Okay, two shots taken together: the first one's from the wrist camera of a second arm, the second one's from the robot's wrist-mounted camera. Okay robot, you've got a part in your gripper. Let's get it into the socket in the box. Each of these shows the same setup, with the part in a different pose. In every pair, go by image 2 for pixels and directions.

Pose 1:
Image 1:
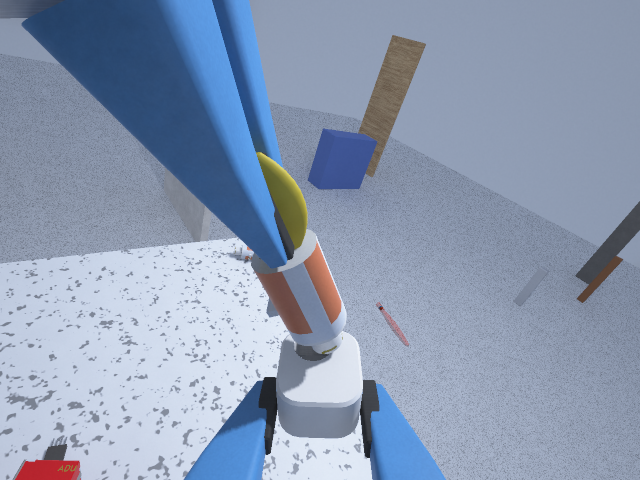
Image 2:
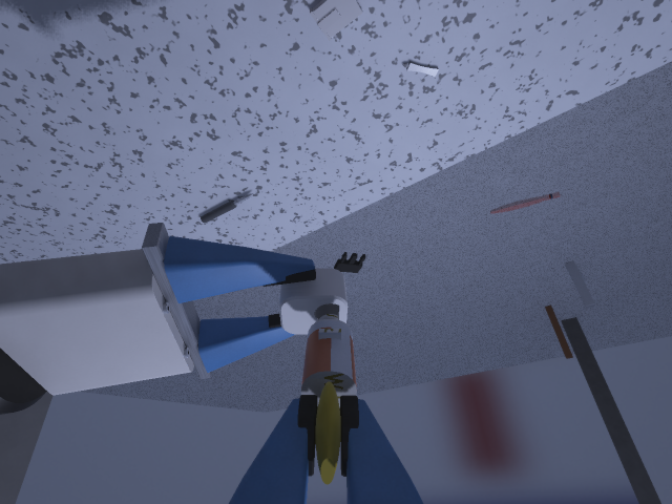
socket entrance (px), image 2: (329, 313)

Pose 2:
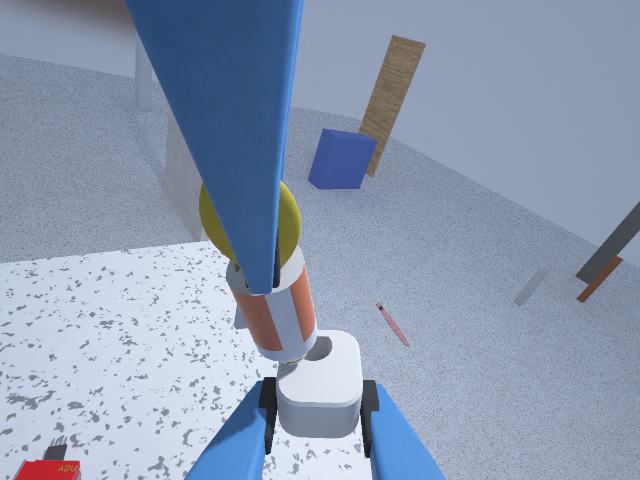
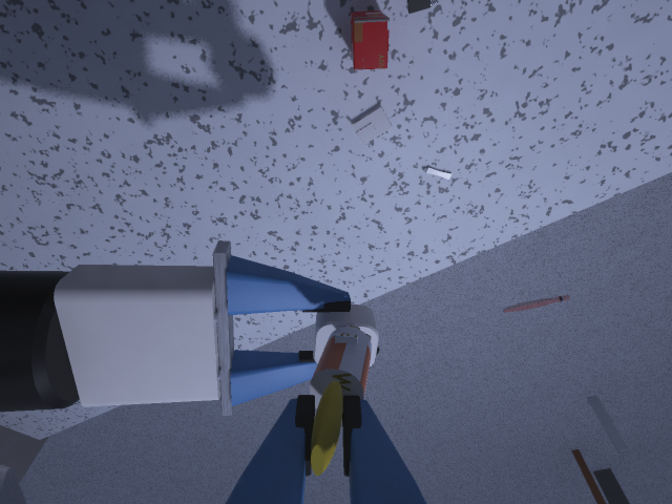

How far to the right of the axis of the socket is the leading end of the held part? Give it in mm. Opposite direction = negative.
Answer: -4
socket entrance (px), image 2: (361, 344)

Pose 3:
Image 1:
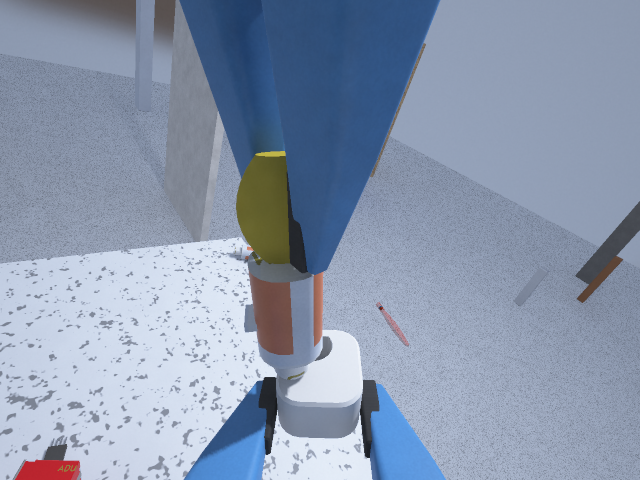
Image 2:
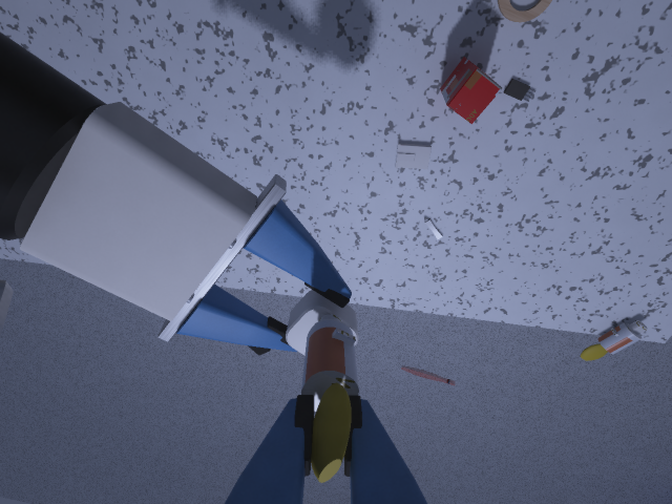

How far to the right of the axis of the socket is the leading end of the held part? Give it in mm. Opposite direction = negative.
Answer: -3
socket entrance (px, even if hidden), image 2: (337, 342)

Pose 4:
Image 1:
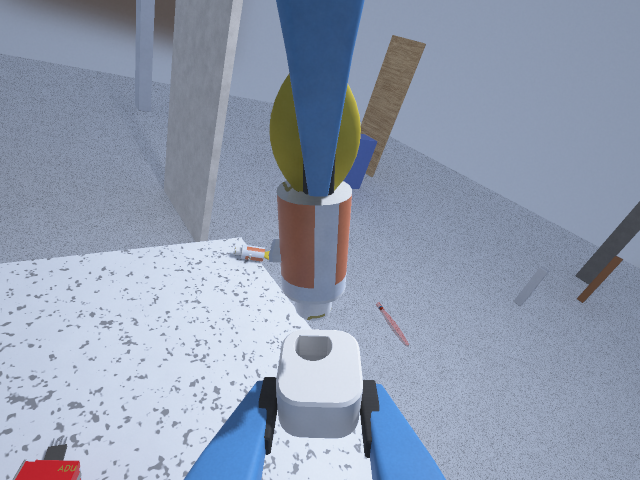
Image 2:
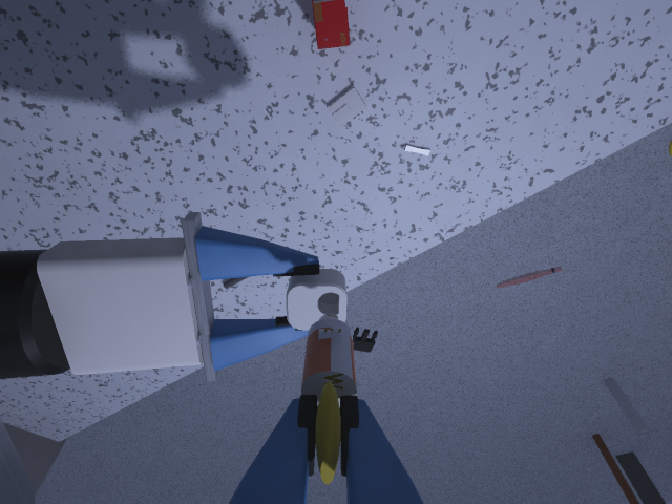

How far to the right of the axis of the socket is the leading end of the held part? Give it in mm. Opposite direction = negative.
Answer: 0
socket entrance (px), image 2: (330, 304)

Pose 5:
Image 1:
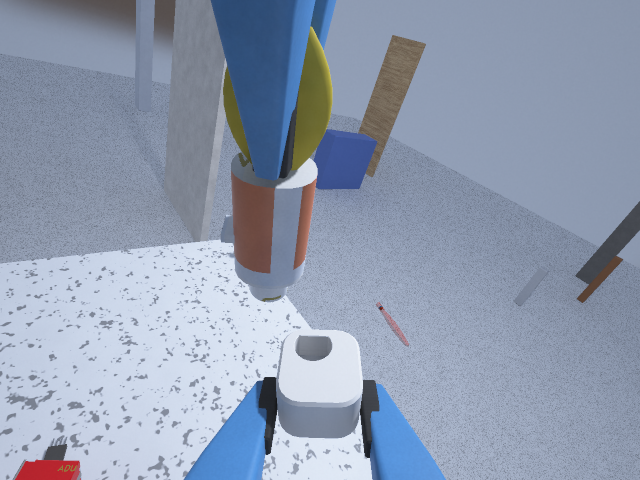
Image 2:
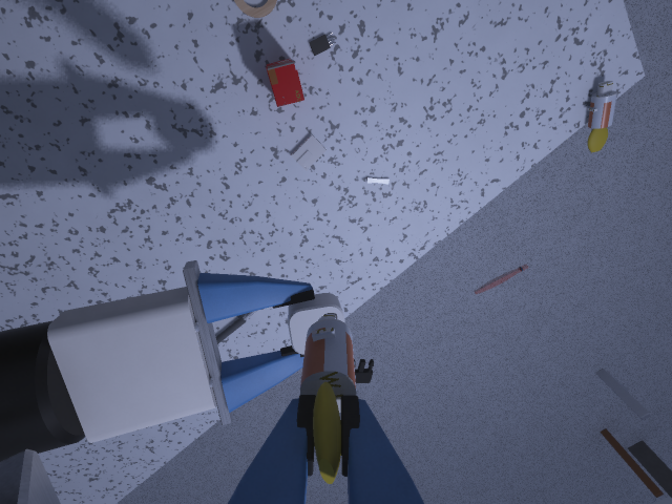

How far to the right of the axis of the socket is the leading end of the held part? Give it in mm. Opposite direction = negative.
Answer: 0
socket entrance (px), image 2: (330, 324)

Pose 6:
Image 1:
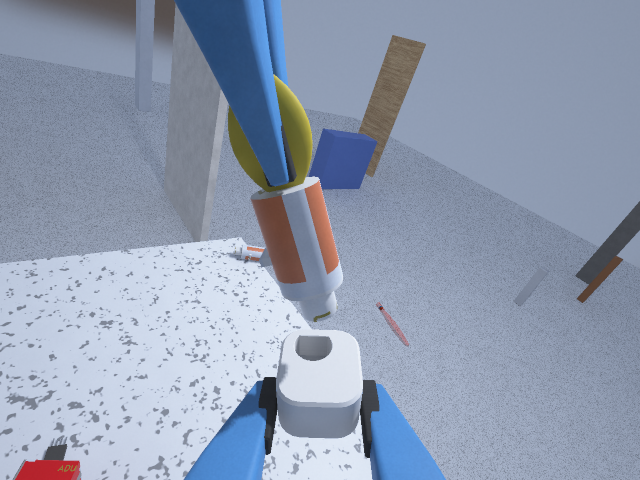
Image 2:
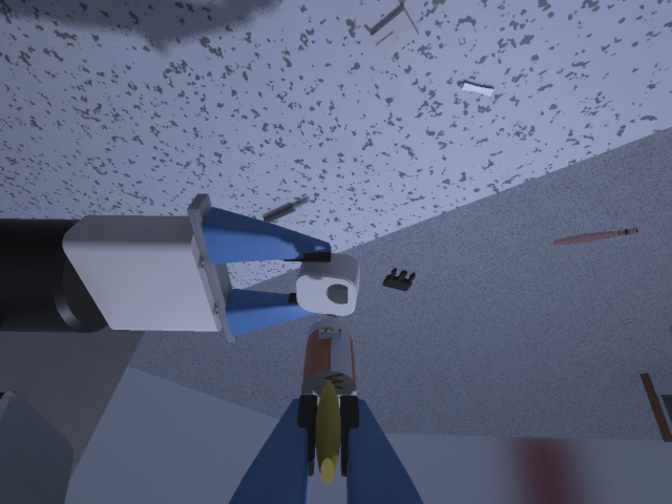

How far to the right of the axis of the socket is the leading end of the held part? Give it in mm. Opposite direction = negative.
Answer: -1
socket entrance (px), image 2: (339, 294)
